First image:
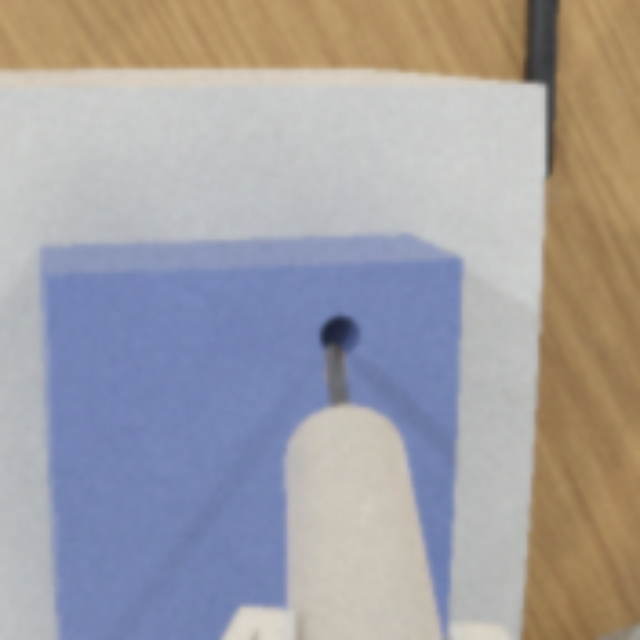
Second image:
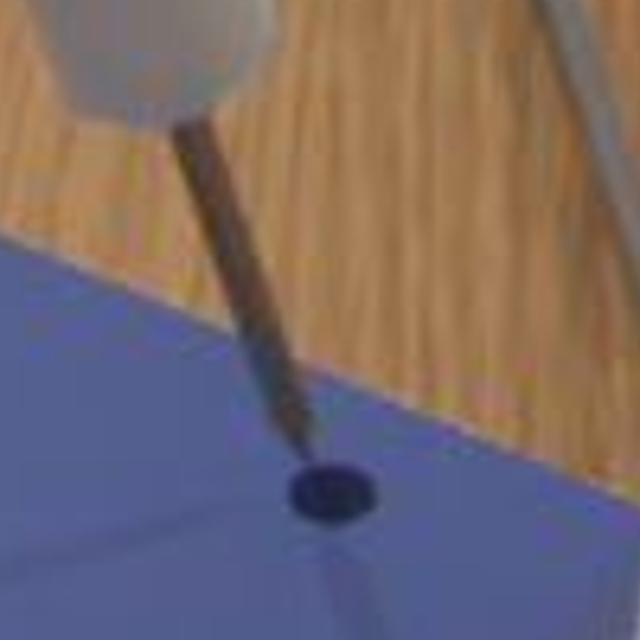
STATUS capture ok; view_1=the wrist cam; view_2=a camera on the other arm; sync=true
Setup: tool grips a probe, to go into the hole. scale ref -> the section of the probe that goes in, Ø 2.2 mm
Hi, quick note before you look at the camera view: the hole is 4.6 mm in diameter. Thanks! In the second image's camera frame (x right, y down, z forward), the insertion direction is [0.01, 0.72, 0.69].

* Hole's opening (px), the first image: (340, 335)
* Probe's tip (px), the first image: (333, 343)
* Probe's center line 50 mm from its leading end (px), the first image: (361, 610)
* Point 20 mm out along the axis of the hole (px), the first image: (398, 383)
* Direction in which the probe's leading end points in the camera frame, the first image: [0.00, -0.25, 0.97]
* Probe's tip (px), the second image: (307, 463)
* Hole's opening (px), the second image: (331, 493)
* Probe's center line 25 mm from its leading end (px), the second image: (171, 75)
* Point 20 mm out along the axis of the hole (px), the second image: (344, 181)
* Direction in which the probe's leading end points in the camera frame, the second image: [0.29, 0.69, 0.66]
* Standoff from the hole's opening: 1.8 mm
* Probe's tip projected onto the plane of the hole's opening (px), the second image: (306, 488)
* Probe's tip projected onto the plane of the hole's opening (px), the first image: (328, 339)

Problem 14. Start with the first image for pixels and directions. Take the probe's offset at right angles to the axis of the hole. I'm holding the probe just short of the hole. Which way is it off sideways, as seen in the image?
Left.

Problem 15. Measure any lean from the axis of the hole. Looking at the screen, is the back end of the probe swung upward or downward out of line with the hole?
downward
